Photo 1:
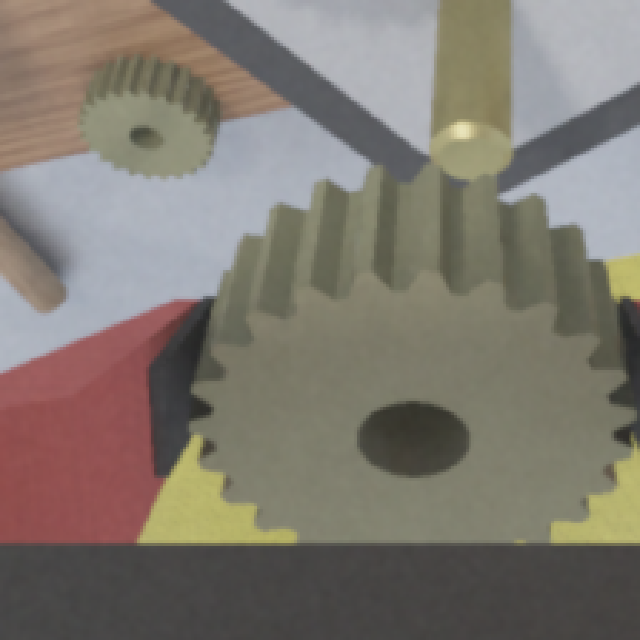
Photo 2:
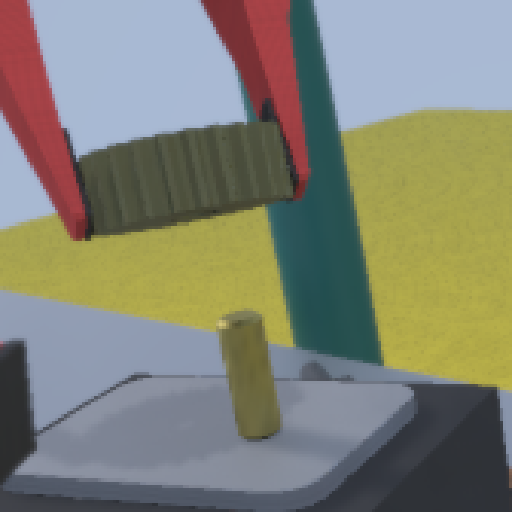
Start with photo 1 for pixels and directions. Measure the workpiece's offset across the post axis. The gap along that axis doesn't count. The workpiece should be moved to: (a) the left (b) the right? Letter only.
b

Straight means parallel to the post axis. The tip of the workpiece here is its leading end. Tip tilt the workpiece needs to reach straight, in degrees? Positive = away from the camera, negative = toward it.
-15°
